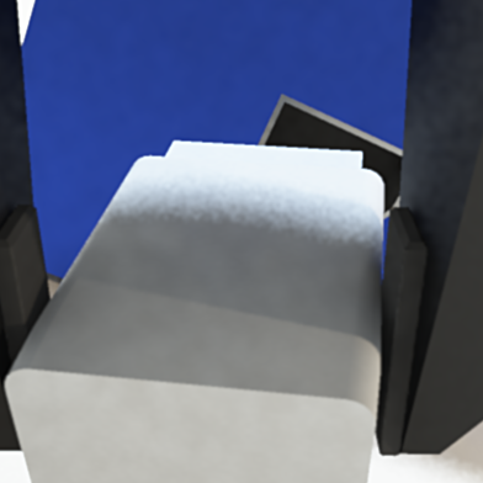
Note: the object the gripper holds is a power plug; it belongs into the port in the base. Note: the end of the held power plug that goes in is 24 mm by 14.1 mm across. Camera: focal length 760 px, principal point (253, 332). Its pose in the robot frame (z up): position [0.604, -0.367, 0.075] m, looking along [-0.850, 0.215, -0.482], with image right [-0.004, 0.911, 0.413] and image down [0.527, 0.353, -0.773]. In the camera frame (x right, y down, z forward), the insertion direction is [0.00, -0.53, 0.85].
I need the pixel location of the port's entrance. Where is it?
(332, 172)

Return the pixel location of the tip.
(266, 195)

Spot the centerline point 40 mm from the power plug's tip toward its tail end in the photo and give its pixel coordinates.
(209, 400)

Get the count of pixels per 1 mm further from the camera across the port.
5.8

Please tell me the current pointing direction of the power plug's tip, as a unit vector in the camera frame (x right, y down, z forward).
[0.14, -0.61, 0.78]

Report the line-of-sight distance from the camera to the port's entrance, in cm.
12.9 cm

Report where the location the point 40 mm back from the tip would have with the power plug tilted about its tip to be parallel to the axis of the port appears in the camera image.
(271, 367)

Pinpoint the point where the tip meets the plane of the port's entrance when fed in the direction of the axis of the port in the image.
(265, 135)

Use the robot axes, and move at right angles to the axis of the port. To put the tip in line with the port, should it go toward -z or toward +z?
-z

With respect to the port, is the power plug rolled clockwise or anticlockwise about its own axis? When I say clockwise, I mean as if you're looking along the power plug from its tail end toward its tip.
anticlockwise

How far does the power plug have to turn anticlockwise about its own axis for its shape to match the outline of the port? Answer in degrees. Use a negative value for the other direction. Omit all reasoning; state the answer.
-24

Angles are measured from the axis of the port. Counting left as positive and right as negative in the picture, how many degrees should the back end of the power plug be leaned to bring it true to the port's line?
-9°

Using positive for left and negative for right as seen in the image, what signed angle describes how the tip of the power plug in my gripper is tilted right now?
-9°

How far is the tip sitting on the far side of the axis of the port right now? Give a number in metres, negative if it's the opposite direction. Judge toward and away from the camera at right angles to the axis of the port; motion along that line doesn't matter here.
-0.008

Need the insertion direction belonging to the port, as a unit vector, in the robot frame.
[-1.00, 0.00, 0.00]

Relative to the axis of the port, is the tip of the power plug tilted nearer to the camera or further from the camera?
nearer

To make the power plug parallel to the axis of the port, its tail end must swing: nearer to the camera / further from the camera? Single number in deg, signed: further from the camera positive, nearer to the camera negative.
-5

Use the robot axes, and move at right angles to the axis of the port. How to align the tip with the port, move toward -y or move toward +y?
+y

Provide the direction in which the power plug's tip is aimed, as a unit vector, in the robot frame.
[-0.98, 0.08, 0.15]

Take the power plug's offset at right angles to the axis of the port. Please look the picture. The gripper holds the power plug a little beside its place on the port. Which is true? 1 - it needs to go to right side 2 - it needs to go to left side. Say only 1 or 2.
1

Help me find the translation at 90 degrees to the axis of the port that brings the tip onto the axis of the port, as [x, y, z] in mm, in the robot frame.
[0.0, 12.7, -1.1]
